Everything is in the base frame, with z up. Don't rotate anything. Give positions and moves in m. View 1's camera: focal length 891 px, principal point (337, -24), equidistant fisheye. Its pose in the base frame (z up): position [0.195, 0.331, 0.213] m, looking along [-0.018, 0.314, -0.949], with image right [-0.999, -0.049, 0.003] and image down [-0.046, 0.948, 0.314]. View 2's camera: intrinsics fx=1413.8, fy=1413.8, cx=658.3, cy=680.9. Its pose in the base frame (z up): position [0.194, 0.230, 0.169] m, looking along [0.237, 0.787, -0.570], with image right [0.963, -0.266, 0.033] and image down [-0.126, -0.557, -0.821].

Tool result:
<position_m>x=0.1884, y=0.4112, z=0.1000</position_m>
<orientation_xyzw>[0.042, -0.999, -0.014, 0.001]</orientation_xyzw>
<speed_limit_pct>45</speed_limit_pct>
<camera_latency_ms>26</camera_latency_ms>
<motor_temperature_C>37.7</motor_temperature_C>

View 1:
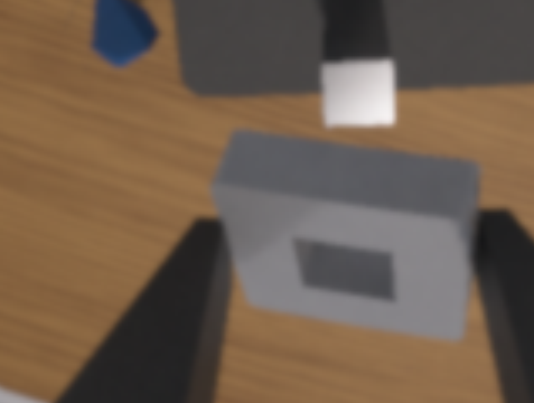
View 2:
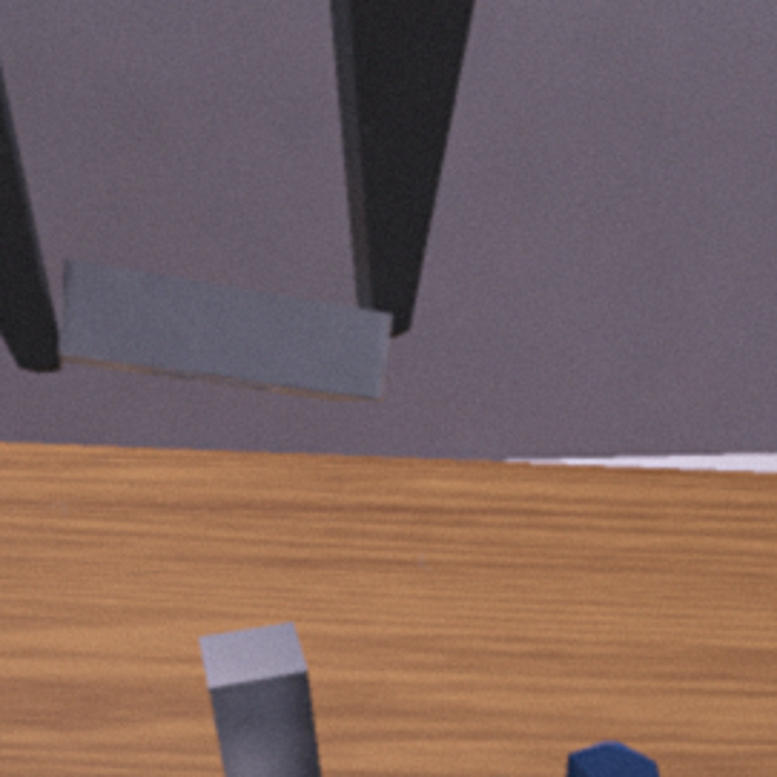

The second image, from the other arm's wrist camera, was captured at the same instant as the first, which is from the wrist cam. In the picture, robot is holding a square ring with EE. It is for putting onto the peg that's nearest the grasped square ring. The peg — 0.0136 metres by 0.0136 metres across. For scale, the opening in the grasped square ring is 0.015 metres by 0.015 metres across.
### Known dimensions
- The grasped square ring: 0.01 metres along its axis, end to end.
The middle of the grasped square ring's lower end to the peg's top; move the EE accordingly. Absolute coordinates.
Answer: x=0.1879, y=0.4096, z=0.0591
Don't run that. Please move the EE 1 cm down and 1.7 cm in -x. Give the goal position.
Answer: x=0.1714, y=0.4112, z=0.0900
